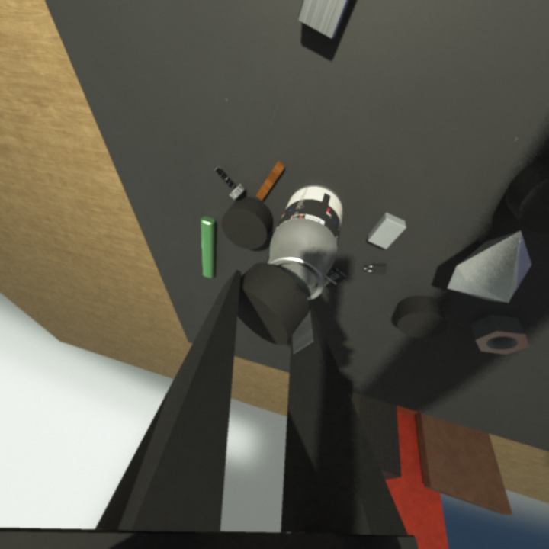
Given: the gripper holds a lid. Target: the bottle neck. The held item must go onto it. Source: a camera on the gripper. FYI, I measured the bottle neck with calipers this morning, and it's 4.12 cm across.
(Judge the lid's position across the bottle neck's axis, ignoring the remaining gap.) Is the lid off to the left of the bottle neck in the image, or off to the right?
It's off to the left.

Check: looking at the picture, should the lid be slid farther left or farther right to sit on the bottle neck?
Farther right

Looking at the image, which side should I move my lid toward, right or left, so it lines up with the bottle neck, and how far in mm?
Right, 7.0 mm

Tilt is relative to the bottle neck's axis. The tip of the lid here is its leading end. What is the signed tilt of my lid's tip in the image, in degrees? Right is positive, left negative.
20°

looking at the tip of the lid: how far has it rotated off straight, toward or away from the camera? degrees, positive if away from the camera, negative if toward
-8°

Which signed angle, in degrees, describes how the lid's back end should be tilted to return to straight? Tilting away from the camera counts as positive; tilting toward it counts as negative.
-8°

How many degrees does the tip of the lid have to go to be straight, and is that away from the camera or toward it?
8°, away from the camera
